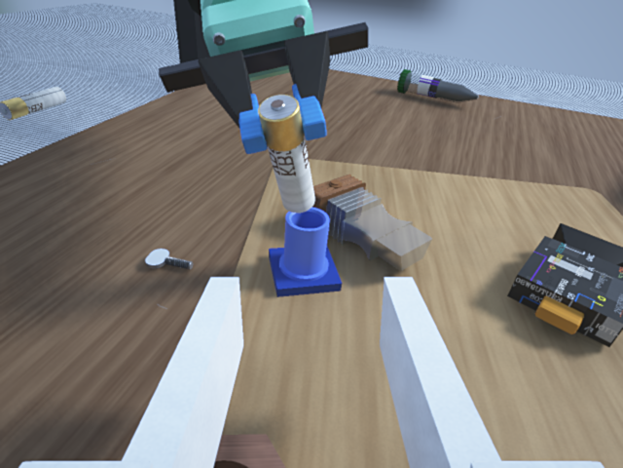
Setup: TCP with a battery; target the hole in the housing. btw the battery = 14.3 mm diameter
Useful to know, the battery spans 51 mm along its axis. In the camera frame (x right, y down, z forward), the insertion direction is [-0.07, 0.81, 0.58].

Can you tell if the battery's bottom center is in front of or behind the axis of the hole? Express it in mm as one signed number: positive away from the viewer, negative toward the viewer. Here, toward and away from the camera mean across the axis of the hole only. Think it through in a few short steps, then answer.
Bottom at x=298, y=200, hole at x=307, y=218
Gap along the axis ≈ 7.8 mm
Pushed straight in, it lands at x=297, y=215
Its miss has a component of 1.6 px away from the viewer
Scale that way ≈ 1.22 px/mm
Offset = 1.6 / 1.22 = 1.3 mm
So: 1.3

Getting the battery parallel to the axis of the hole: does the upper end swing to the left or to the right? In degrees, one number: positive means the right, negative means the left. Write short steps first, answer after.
Bottom at x=298, y=200
50 mm back along its center line: x=278, y=106
If it were straight, that would be at x=306, y=84
The difference has a component of 25.2 px to the left
At about 2.81 px/mm, that's 25.2 / 2.81 = 9.0 mm
Its upper end leans asin(9.0 / 50) = 10° that way, so its bottom points to the right
So: 10

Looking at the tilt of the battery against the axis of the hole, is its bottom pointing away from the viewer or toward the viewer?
Away
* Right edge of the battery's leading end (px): x=315, y=200
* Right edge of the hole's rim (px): x=324, y=219
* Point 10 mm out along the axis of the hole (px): x=309, y=198
